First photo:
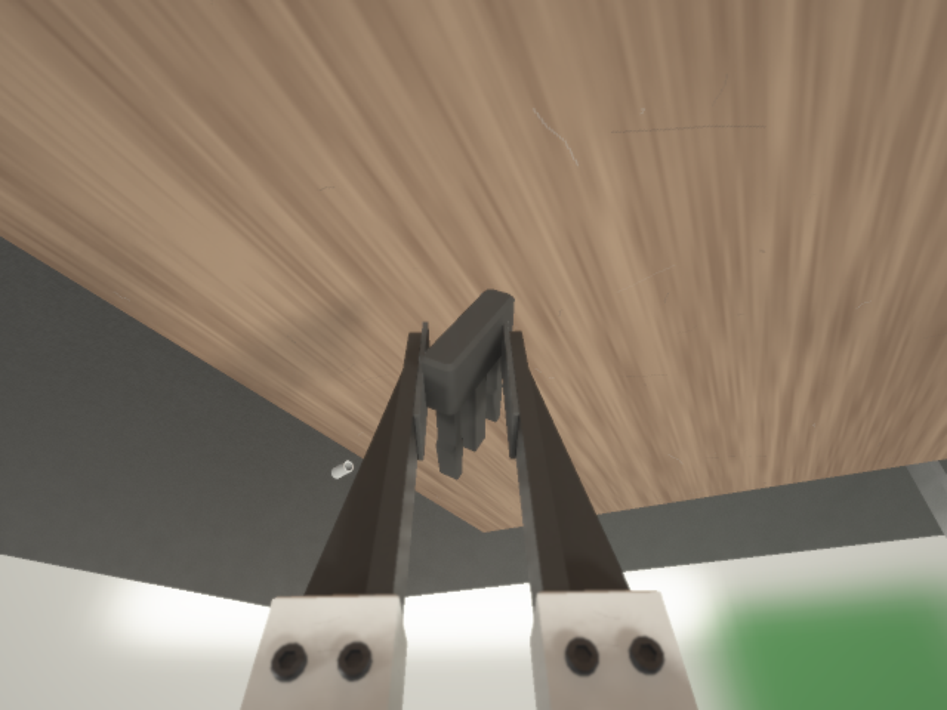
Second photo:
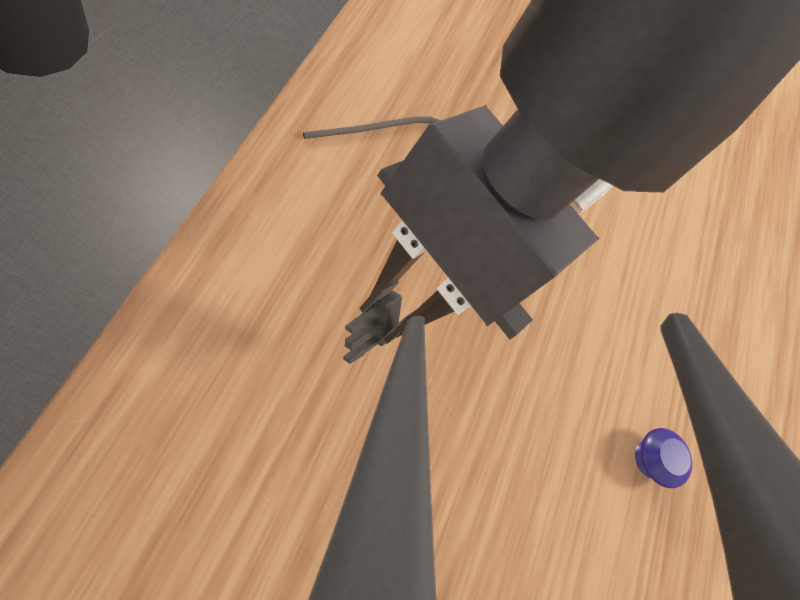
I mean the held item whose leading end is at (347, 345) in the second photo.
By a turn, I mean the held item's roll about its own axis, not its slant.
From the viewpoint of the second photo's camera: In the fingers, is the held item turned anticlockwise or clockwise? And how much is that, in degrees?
28.8 degrees anticlockwise

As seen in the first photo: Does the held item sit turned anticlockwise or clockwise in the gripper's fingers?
clockwise

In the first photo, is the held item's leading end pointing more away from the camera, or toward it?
away
